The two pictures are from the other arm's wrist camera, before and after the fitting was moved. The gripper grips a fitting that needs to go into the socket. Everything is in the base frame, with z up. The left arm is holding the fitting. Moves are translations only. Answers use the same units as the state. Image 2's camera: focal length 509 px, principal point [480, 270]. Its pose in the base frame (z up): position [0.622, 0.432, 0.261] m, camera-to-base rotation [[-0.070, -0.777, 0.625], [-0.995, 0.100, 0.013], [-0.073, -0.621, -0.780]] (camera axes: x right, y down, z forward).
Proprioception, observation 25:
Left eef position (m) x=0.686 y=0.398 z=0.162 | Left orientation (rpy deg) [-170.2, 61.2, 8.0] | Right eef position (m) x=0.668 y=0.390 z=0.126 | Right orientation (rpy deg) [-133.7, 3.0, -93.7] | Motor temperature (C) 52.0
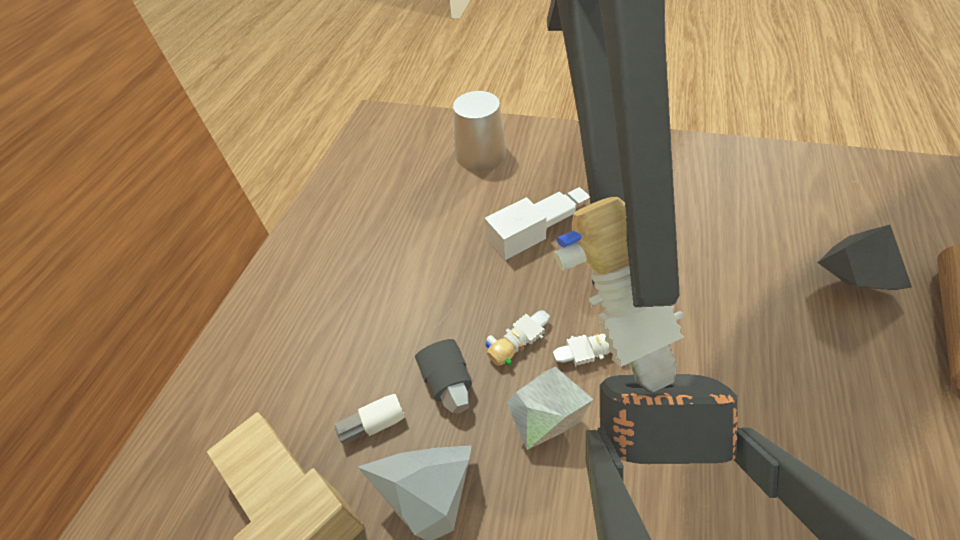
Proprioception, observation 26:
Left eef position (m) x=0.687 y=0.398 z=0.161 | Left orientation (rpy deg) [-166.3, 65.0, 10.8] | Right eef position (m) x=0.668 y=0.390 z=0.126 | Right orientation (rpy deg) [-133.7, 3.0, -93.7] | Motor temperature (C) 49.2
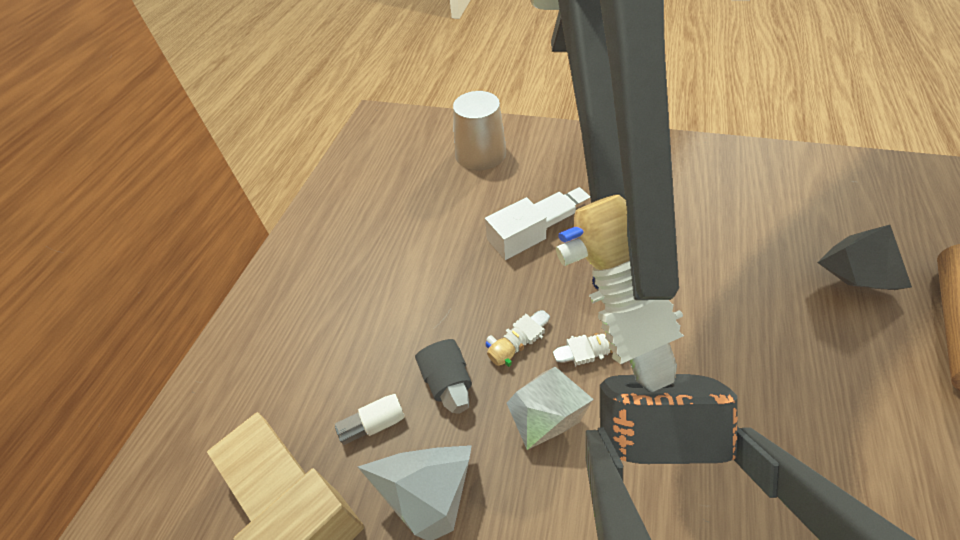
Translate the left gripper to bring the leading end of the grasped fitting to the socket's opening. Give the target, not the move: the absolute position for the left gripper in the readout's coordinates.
x=0.691 y=0.398 z=0.154
